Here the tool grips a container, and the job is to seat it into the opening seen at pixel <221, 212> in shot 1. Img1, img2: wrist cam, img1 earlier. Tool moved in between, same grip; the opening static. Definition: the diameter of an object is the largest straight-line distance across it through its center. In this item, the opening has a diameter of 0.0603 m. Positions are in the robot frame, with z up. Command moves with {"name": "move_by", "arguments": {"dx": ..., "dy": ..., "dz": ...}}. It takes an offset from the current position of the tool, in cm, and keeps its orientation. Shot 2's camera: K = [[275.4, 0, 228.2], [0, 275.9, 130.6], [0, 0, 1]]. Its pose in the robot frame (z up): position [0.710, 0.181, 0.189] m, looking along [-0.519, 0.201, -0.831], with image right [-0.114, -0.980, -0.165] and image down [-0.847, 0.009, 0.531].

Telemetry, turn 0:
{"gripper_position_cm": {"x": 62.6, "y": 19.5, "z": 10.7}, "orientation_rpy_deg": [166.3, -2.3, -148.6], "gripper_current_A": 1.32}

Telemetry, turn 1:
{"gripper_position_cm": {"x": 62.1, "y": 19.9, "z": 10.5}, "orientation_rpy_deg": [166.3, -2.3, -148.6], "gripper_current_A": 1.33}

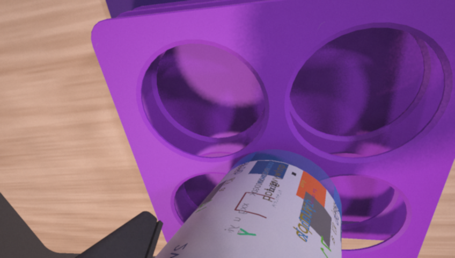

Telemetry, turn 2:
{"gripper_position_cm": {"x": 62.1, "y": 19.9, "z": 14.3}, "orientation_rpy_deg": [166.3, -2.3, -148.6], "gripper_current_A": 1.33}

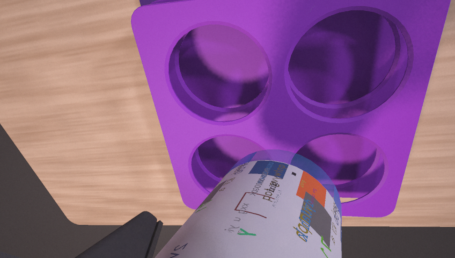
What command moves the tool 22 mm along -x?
{"name": "move_by", "arguments": {"dx": -2.2, "dy": 0.0, "dz": 0.0}}

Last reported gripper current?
1.33 A
